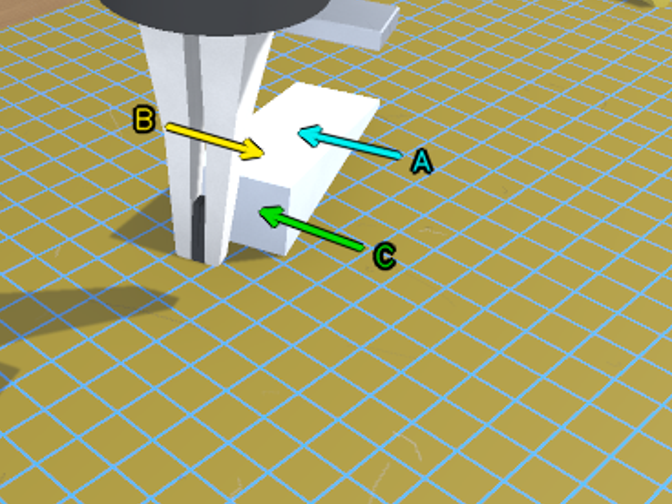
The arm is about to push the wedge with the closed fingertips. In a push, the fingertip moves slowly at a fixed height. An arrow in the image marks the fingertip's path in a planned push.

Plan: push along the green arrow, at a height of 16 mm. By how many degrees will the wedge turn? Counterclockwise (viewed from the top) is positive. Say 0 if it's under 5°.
-13

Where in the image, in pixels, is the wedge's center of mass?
(279, 161)

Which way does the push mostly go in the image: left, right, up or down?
left

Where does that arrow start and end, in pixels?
From (360, 247) to (263, 212)
